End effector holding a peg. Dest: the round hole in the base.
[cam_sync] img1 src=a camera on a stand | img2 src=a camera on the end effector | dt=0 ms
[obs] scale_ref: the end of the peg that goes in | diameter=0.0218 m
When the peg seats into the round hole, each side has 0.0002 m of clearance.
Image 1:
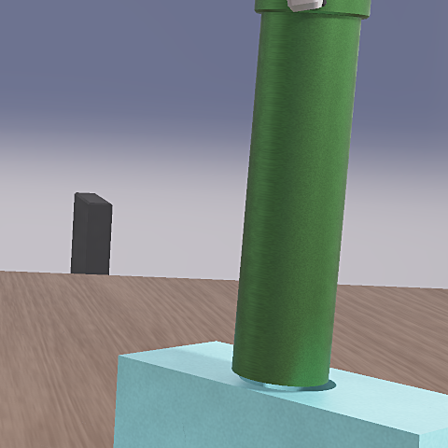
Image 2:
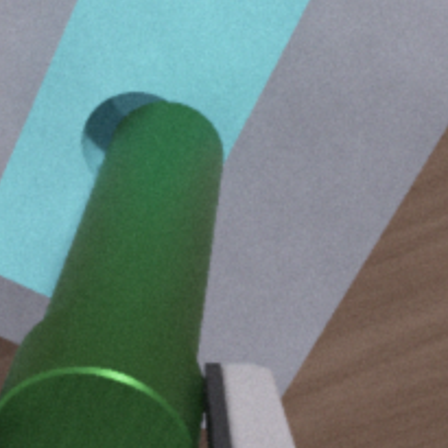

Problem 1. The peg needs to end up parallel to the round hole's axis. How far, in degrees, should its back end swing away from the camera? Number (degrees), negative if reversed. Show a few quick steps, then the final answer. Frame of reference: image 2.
If it were straight, the peg would be seen about 24° from end-on
It's seen about 22° from end-on
Its back end leans 24 - 22 = 2° nearer to the camera, so its tip points further from the camera
So: 2
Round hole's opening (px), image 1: (287, 380)
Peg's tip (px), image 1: (279, 373)
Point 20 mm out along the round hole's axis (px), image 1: (292, 295)
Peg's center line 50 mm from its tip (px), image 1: (298, 157)
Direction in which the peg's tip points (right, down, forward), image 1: [-0.06, 0.99, 0.09]
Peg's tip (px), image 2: (166, 155)
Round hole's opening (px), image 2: (138, 146)
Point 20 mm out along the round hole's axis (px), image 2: (123, 189)
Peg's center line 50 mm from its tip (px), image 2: (135, 274)
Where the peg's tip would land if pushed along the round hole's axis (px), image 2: (167, 150)
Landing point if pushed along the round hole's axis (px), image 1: (279, 384)
